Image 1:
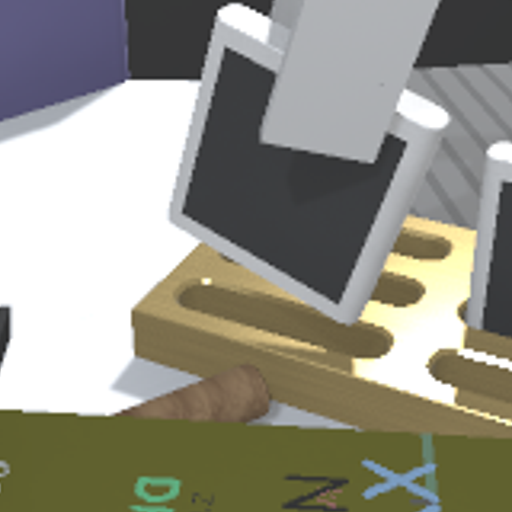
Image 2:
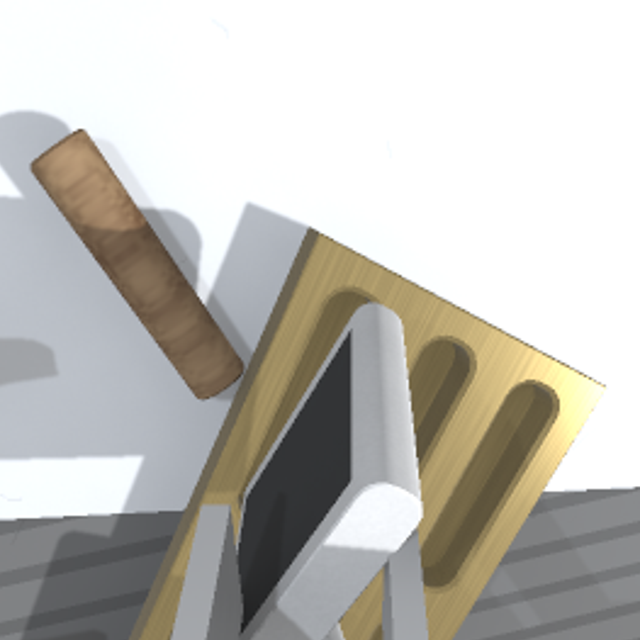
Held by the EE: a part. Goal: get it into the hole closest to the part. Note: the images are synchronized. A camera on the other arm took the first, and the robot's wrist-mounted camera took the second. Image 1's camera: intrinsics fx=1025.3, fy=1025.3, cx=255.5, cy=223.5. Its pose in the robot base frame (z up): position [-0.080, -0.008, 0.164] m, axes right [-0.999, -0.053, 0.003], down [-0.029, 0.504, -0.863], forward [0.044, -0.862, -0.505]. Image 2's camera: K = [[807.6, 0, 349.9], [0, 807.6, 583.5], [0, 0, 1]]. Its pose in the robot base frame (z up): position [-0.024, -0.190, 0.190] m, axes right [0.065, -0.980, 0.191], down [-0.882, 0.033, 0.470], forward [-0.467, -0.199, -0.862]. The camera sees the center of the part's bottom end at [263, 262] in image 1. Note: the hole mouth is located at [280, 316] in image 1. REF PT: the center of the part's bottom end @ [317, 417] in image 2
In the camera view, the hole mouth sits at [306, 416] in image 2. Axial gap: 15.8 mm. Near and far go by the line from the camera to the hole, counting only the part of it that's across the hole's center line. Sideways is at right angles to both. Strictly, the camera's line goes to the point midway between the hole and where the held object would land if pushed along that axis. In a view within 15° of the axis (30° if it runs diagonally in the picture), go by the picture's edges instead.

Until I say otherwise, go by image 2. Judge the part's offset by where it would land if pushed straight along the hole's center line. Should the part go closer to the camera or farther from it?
Farther
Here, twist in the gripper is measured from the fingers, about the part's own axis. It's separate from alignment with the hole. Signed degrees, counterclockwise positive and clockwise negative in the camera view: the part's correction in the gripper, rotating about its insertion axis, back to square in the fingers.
31°
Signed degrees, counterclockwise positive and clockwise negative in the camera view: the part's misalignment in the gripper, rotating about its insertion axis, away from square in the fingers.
-31°
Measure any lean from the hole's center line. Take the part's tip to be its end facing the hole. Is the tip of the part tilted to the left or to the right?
The tip is tilted to the right.
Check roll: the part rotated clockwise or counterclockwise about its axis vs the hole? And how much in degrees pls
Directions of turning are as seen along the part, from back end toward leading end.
clockwise, 2°
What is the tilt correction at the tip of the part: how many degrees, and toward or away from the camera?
8° away from the camera
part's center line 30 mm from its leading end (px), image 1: [295, 167]
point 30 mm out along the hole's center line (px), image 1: [282, 211]
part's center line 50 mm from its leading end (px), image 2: [307, 581]
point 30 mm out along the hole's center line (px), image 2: [328, 461]
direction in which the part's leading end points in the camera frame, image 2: [0.00, -0.67, 0.74]
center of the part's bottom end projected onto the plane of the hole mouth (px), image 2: [306, 396]
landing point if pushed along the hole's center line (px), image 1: [262, 316]
